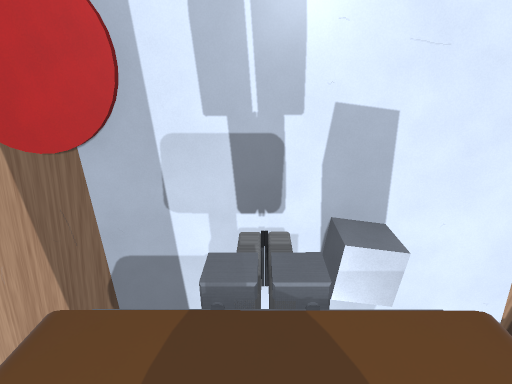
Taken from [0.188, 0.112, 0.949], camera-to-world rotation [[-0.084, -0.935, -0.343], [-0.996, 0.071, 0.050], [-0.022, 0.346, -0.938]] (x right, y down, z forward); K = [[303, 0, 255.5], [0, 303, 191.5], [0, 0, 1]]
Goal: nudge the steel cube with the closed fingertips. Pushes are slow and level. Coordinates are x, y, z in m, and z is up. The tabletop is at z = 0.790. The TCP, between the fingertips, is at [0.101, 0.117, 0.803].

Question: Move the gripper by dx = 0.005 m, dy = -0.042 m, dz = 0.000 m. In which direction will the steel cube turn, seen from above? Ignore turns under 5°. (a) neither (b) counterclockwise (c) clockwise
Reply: c

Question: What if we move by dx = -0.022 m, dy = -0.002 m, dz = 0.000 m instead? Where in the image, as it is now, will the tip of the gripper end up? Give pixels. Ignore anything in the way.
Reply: [271, 282]
